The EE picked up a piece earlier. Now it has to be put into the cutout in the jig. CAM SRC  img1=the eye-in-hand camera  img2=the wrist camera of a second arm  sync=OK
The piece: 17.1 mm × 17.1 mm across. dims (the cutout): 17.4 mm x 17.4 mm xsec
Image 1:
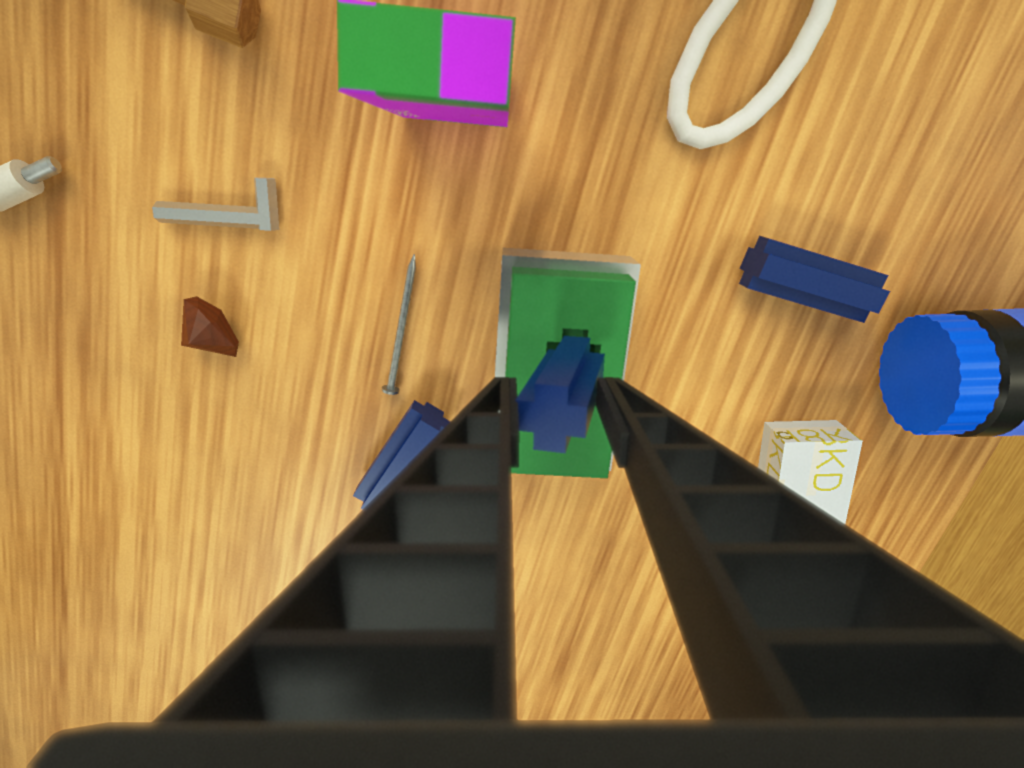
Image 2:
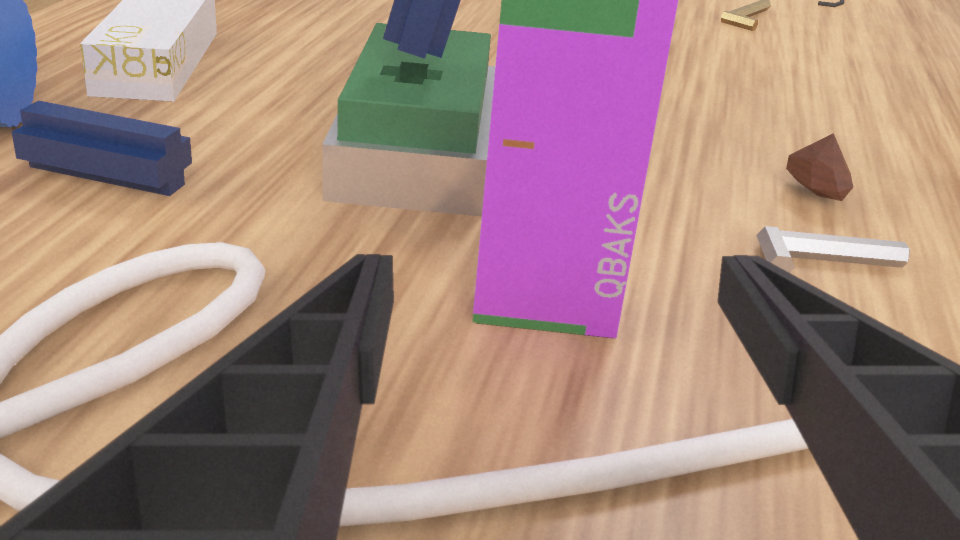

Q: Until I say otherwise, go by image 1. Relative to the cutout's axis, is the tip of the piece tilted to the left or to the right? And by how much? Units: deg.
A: 13.1° right
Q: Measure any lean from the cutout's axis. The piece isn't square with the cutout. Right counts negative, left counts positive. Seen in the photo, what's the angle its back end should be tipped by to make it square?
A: -13.1°
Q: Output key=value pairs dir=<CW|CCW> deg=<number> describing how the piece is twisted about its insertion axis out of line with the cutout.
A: dir=CCW deg=3.4
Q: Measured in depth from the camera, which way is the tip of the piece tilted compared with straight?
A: Away from the camera
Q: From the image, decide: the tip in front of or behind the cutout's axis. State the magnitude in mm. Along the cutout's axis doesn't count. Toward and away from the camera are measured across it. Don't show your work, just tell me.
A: 0.0 mm
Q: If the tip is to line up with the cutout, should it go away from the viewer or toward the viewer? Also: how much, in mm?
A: 0.0 mm
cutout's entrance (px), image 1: (572, 355)
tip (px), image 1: (575, 363)
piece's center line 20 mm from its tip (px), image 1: (565, 385)
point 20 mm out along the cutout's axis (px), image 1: (580, 376)
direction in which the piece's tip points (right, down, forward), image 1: [0.24, -0.33, 0.91]
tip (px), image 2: (413, 43)
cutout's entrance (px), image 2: (411, 72)
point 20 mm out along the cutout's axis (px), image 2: (414, 3)
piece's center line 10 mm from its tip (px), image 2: (423, 11)
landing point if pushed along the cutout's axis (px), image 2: (411, 72)
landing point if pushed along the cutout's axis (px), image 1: (572, 355)
